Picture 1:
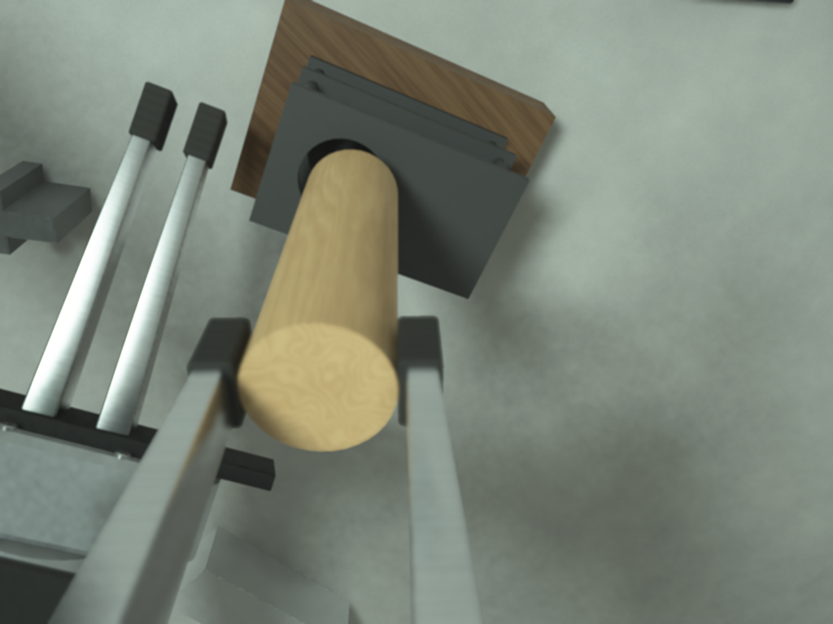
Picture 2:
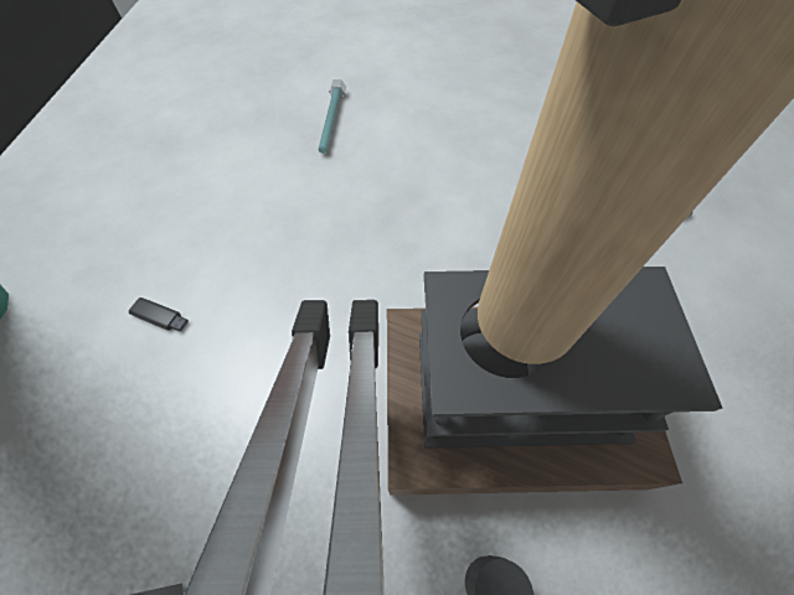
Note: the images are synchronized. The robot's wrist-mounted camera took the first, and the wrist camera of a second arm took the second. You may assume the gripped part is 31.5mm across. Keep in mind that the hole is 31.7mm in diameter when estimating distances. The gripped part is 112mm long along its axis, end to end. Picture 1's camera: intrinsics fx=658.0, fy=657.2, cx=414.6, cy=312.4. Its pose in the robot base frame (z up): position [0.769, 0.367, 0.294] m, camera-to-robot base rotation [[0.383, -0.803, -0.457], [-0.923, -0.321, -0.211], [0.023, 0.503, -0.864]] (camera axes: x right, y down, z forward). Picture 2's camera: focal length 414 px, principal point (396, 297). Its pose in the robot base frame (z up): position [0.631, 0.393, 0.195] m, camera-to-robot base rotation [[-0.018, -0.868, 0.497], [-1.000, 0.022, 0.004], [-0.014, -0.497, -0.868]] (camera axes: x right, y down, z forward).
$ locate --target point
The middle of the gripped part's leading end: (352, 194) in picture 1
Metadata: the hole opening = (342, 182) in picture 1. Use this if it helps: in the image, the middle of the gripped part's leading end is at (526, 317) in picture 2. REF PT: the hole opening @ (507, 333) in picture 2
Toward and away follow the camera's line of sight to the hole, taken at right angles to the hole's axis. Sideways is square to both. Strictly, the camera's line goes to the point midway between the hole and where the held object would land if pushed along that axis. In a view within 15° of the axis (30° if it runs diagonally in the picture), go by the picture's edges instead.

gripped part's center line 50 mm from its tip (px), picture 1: (341, 256)
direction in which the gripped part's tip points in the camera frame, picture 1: [-0.02, -0.50, 0.86]
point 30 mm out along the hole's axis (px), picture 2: (530, 287)
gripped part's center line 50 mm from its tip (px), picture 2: (587, 211)
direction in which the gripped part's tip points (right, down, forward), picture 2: [0.01, 0.50, 0.87]
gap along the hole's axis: 10 mm
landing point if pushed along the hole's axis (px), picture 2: (519, 331)
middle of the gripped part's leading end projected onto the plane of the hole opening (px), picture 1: (353, 184)
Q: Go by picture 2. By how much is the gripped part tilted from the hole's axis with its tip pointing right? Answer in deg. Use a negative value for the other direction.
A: 0
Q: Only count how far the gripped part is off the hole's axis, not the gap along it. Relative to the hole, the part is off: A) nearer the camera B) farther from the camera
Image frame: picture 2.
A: B
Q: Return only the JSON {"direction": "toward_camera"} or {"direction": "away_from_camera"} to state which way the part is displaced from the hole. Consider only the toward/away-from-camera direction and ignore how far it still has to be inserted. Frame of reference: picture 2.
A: {"direction": "away_from_camera"}
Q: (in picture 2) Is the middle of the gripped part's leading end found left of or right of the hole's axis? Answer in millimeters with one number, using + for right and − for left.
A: 3
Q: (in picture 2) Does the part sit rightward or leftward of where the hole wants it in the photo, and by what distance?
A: Rightward, 3 mm
